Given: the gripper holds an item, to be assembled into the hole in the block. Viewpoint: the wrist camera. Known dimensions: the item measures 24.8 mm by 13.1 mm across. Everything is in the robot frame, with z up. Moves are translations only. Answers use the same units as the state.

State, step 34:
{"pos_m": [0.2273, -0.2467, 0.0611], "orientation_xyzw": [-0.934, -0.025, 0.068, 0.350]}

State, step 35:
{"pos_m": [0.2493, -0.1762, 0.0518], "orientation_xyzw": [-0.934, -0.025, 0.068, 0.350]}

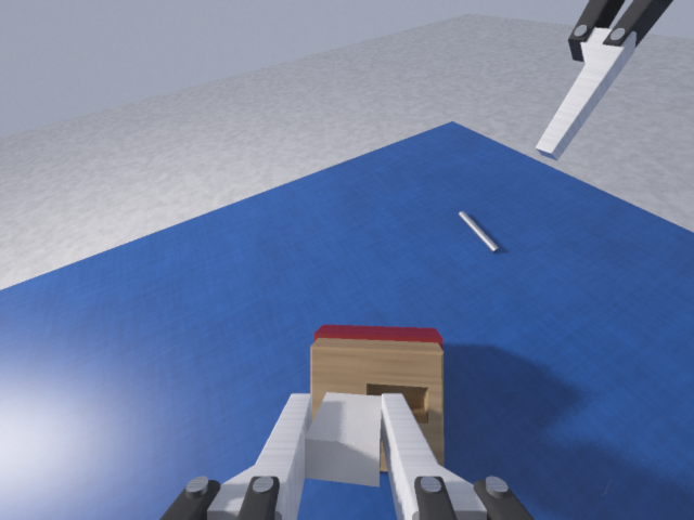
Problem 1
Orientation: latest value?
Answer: [-0.934, -0.025, 0.068, 0.350]

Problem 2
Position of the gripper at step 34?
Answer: [0.2273, -0.2467, 0.0611]

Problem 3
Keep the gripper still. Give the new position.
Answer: [0.2493, -0.1762, 0.0518]
